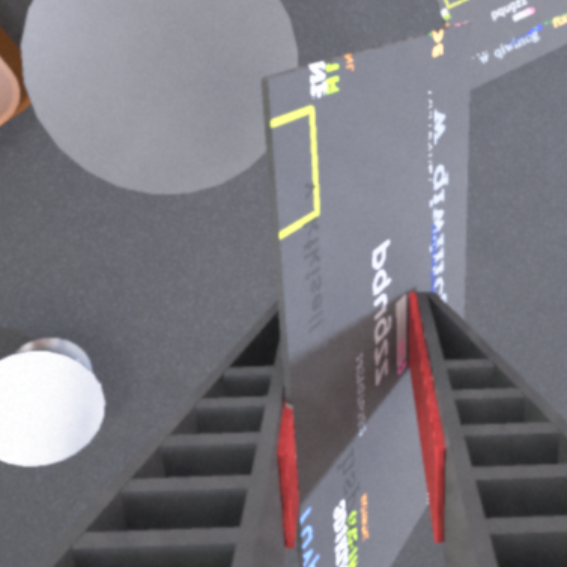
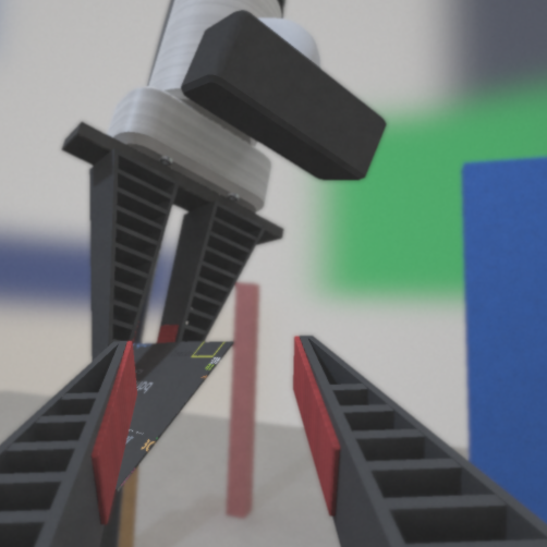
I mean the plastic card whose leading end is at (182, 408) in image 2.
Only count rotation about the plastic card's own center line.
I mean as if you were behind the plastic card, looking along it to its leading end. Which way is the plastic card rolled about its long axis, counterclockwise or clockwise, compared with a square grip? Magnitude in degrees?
30.9° counterclockwise

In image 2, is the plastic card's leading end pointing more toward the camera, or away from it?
Toward
